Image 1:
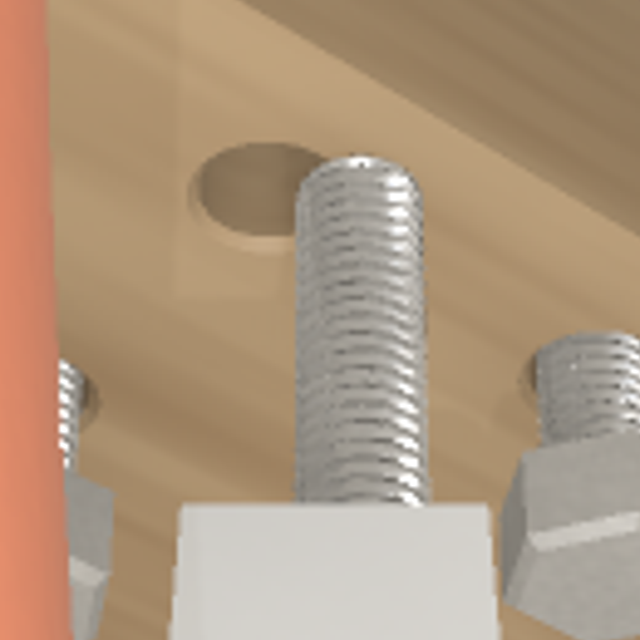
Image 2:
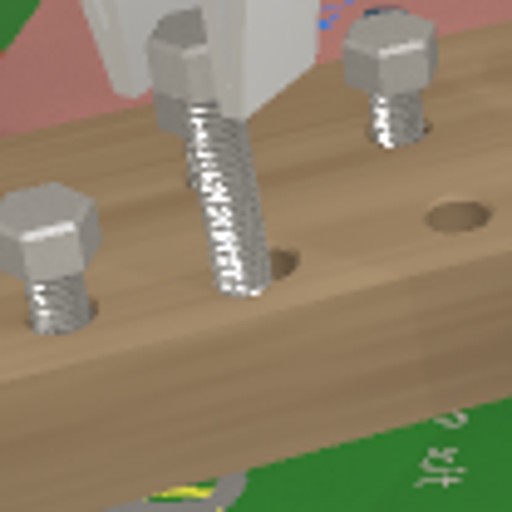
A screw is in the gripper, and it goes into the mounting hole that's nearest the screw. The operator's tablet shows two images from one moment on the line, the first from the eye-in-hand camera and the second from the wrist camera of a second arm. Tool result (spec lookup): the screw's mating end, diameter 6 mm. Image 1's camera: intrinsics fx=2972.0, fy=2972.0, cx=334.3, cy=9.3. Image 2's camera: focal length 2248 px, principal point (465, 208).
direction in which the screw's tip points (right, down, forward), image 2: [0.09, 0.85, 0.51]
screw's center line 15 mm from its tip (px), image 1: (361, 457)
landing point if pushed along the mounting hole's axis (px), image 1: (359, 190)
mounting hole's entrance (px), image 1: (268, 198)
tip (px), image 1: (359, 194)
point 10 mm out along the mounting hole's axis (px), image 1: (265, 365)
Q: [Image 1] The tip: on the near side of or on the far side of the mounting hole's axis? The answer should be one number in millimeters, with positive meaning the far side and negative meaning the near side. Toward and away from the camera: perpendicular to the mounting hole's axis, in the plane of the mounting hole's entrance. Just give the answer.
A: -0.6
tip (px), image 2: (243, 282)
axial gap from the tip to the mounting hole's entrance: 0.2 mm
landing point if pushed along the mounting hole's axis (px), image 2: (244, 284)
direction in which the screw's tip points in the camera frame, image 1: [0.00, -0.71, 0.70]
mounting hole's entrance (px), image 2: (263, 262)
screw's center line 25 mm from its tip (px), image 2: (205, 62)
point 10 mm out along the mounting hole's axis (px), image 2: (251, 178)
